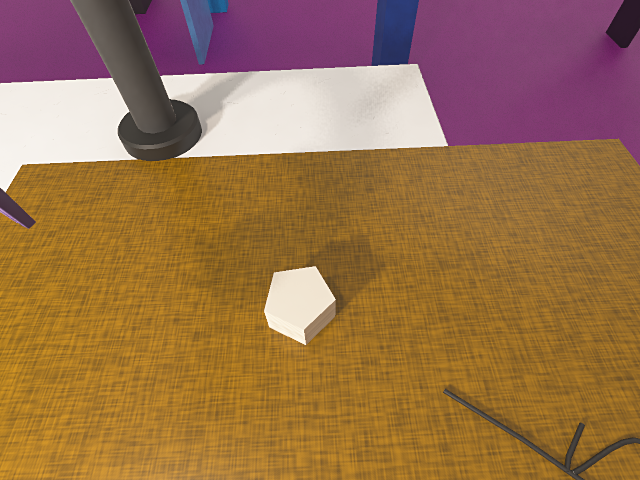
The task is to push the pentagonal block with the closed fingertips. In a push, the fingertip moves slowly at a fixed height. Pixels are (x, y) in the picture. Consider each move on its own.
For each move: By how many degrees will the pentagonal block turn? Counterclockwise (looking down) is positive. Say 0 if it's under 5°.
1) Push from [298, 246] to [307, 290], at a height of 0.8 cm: -22
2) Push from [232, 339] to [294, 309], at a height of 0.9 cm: 0
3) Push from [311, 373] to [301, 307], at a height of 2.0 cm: 0
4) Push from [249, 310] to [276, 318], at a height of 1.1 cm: 22
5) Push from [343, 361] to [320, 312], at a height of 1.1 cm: 15
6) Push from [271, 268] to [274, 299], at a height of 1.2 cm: 28
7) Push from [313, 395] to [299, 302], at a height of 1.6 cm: 0
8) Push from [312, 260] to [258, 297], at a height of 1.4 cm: 26
